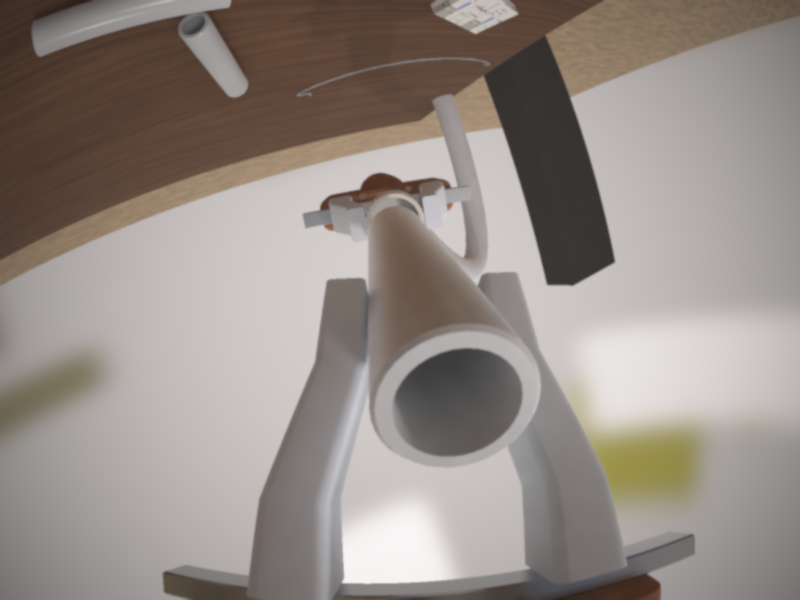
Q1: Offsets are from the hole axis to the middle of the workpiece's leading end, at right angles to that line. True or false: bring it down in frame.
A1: False
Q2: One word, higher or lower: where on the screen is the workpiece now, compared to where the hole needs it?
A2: lower
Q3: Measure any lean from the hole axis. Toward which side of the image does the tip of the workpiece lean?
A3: Left
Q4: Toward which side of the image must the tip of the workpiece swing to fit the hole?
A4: Right
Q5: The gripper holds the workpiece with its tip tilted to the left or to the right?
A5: The tip is tilted to the left.
